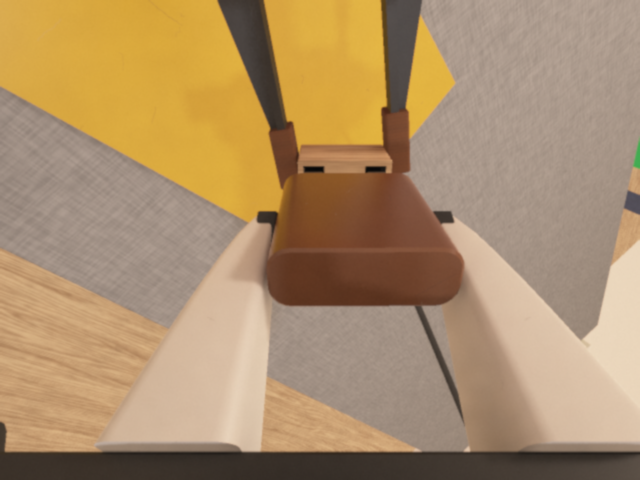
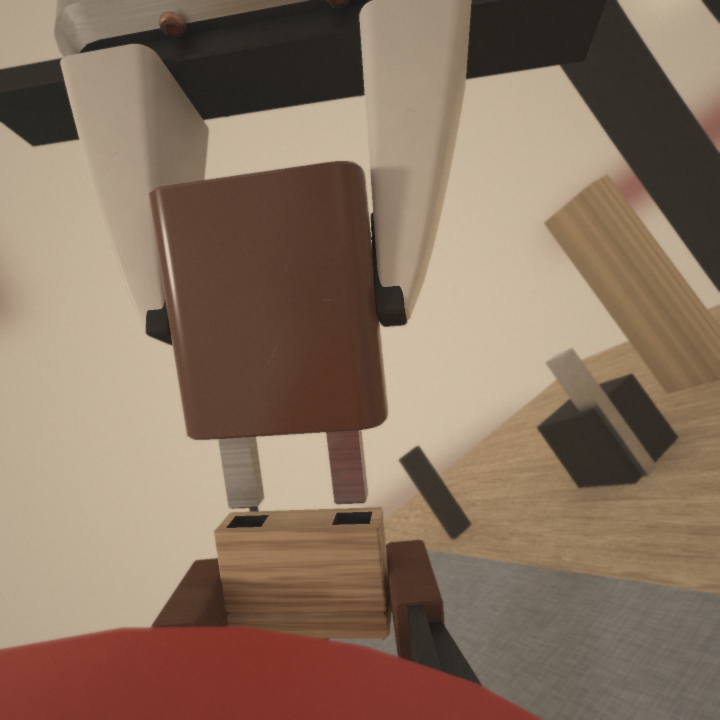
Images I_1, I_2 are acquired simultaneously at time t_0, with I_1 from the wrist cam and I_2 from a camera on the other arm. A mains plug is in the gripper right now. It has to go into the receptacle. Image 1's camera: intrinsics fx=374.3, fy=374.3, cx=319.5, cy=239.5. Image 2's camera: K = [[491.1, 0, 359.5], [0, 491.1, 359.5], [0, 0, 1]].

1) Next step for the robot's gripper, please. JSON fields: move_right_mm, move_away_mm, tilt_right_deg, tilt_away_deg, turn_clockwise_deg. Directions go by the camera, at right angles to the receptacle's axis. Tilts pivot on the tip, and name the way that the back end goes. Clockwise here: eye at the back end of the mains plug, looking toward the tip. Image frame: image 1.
{"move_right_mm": 0.2, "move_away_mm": -0.4, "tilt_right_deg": 0, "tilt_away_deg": 0, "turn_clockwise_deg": 0}
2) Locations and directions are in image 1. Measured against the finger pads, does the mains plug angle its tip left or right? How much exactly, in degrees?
0 degrees
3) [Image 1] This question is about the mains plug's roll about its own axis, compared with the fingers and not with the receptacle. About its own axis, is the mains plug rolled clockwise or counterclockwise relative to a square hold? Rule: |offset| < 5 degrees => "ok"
ok
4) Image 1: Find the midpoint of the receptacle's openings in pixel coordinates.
(344, 173)
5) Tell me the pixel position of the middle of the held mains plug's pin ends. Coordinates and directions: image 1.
(344, 177)
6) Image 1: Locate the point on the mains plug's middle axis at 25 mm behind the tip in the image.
(350, 205)
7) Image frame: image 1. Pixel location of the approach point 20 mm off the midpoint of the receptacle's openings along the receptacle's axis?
(348, 193)
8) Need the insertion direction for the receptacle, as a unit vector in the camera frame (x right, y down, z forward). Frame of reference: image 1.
[0.00, -0.47, 0.88]
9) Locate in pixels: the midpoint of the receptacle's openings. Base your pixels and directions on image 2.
(299, 519)
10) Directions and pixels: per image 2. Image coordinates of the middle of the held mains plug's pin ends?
(298, 502)
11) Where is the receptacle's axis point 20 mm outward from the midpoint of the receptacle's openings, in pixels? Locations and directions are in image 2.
(287, 424)
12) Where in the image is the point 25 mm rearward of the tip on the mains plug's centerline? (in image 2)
(283, 382)
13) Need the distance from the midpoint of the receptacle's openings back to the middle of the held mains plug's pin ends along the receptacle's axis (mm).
3.5
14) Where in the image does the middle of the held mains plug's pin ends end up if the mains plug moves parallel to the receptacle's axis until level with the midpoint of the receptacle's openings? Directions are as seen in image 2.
(300, 518)
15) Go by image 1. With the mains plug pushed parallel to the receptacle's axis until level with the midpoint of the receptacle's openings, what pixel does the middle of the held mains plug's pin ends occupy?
(344, 174)
